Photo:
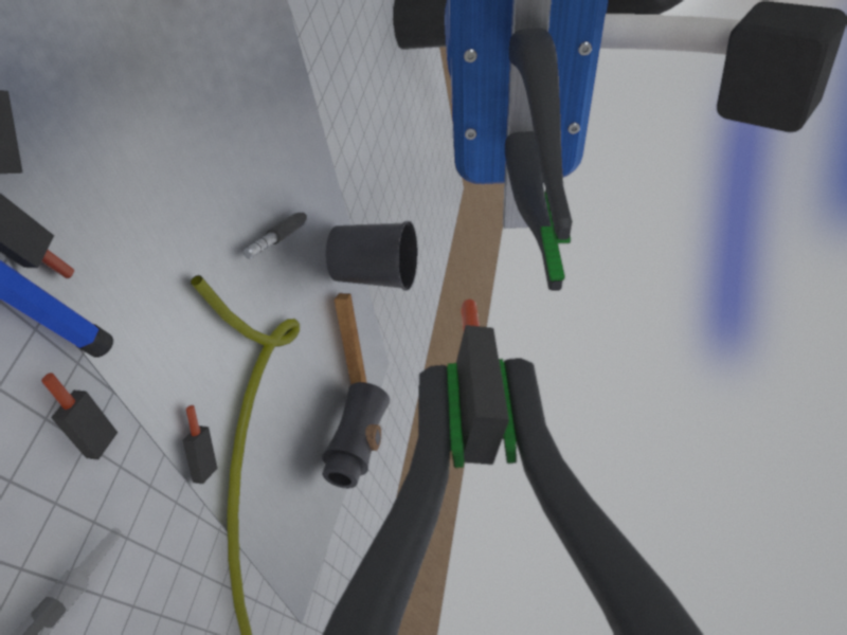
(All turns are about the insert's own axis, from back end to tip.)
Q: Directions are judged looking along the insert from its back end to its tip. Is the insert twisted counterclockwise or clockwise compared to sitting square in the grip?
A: clockwise
